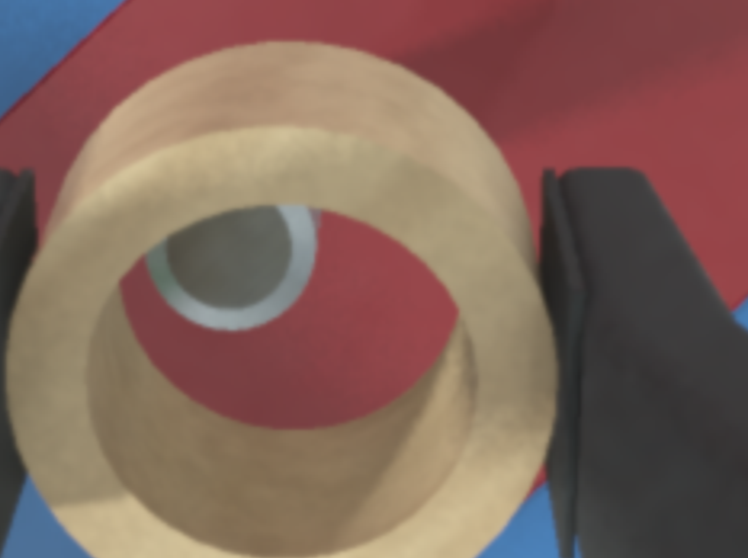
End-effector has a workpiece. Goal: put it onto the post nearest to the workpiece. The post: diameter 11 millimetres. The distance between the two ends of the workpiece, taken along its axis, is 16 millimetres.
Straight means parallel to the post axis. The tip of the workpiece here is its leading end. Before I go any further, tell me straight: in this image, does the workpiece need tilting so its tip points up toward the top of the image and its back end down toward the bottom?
No
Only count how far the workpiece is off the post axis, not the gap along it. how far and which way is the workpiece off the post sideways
4 mm right
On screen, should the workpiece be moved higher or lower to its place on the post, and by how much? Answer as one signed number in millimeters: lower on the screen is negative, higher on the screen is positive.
+1 mm
